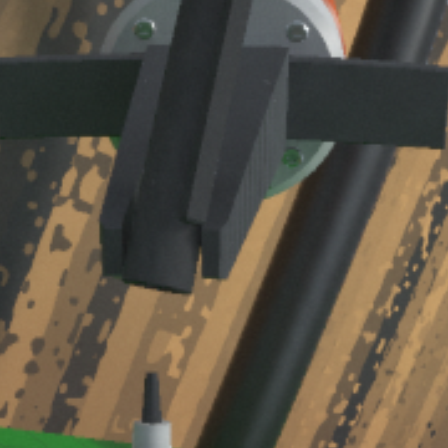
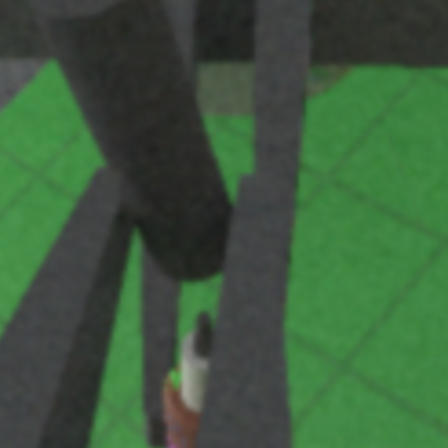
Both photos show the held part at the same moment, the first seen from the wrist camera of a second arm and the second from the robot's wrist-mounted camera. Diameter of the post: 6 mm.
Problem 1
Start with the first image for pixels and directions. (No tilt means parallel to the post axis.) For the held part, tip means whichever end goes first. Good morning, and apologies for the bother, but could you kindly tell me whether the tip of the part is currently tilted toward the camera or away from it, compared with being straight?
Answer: Toward

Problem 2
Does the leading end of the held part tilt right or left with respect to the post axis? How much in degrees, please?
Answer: 10.3° left

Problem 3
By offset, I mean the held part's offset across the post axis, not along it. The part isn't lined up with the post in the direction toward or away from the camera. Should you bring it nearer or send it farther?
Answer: Farther

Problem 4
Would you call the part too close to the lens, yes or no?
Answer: Yes

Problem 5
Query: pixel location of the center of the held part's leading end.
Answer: [156, 288]

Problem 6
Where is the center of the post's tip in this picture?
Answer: [151, 372]

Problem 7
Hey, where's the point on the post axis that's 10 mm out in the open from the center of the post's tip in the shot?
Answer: [152, 302]

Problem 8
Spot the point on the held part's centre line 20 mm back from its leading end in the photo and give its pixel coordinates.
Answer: [184, 149]

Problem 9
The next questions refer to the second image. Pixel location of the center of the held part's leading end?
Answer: [195, 241]

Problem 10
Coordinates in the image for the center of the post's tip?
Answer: [203, 318]

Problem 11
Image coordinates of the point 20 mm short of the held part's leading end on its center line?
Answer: [153, 140]

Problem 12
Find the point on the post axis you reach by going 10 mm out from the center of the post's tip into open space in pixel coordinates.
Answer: [202, 270]

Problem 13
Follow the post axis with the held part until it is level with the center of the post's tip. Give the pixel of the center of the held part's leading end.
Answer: [197, 300]

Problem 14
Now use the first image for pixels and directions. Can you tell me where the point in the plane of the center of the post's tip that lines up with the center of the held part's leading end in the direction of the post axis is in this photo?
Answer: [155, 374]

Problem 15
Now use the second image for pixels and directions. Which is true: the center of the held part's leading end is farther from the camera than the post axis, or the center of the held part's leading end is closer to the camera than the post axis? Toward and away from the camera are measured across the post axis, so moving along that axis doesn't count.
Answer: farther
